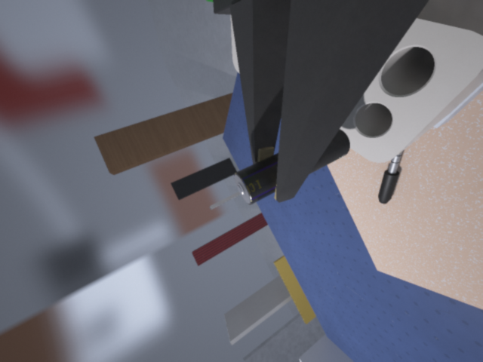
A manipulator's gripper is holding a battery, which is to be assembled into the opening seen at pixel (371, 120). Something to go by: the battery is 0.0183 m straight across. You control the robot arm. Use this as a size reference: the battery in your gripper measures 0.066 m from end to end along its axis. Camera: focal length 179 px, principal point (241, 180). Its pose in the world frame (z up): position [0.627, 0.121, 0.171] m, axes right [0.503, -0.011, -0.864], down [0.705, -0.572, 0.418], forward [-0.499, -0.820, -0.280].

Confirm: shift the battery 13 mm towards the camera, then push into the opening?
Not yet. Tilt the battery's tail end 5° down in the image and 4° towards the camera, pivoting on its tip. Then make that move, and push it straight in.

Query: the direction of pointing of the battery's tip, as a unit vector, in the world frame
[0.02, 0.03, -1.00]

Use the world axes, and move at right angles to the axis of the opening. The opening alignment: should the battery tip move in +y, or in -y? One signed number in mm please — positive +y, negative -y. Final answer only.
12

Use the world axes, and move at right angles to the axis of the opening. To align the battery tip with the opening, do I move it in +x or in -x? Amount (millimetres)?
5 mm +x

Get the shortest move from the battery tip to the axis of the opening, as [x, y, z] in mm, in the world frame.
[5.4, 12.3, -0.5]

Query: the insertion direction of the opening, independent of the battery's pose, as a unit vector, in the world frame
[-0.08, 0.00, -1.00]
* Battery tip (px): (336, 142)
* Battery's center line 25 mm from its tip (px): (303, 158)
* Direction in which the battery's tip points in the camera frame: [0.87, -0.42, 0.24]
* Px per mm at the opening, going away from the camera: 1.9
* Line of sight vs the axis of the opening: 33°
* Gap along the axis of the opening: 15 mm
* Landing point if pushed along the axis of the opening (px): (351, 133)
